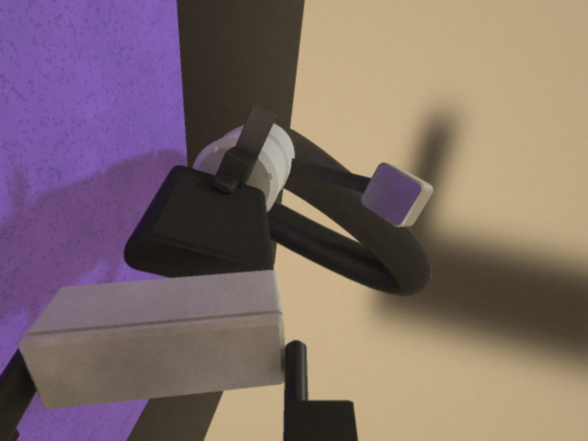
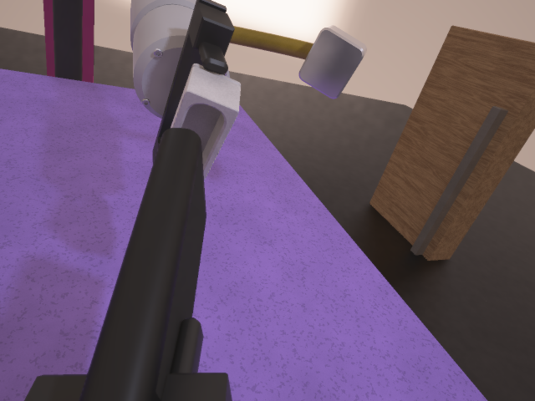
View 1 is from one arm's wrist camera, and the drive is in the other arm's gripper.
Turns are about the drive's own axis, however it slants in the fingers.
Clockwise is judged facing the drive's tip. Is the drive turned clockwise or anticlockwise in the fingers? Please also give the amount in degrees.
anticlockwise, 6 deg
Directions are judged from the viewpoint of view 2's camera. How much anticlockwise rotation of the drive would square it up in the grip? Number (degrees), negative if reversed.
6
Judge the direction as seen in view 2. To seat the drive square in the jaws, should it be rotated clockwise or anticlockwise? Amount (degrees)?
anticlockwise, 6 deg
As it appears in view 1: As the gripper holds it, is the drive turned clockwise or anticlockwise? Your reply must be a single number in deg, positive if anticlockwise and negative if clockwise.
6
